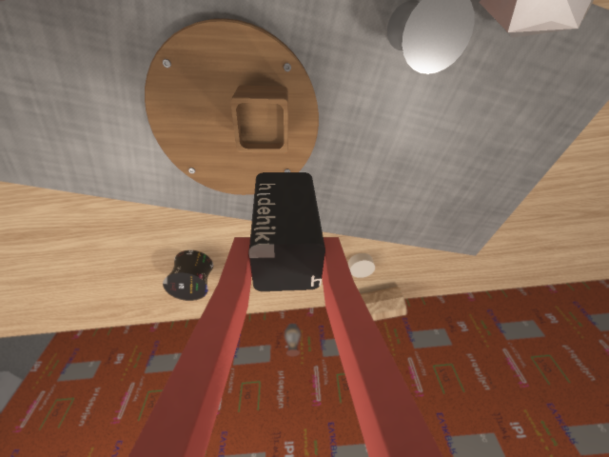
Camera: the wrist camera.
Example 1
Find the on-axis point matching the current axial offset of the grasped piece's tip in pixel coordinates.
(251, 172)

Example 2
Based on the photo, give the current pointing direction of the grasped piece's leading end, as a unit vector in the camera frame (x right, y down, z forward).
[-0.08, -0.67, 0.74]

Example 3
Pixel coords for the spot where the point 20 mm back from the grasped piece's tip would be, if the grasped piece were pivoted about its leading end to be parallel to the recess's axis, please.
(284, 220)

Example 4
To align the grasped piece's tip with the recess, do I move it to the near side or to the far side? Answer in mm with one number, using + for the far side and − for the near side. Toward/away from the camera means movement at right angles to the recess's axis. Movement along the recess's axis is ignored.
-11

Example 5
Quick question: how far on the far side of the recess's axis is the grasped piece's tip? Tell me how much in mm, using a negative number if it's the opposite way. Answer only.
11

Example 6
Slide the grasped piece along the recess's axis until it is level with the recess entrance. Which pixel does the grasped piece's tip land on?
(285, 147)

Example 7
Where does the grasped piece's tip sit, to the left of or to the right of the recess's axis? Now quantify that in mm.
16 mm right

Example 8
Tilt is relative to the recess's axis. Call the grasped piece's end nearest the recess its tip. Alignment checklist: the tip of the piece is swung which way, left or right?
left

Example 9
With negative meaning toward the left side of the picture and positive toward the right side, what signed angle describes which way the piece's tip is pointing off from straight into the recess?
-2°

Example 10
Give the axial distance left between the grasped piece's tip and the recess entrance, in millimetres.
59

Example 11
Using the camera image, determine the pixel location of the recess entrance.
(260, 127)

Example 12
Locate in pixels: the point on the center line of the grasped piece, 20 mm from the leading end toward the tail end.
(285, 222)

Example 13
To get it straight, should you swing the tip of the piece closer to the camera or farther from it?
farther

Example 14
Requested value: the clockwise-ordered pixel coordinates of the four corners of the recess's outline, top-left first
(235, 102), (283, 103), (284, 149), (240, 148)

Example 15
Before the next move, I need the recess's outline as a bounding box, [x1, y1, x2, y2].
[235, 102, 284, 149]

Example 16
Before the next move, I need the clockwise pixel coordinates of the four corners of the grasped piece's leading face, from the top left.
(254, 172), (313, 172), (309, 216), (258, 217)
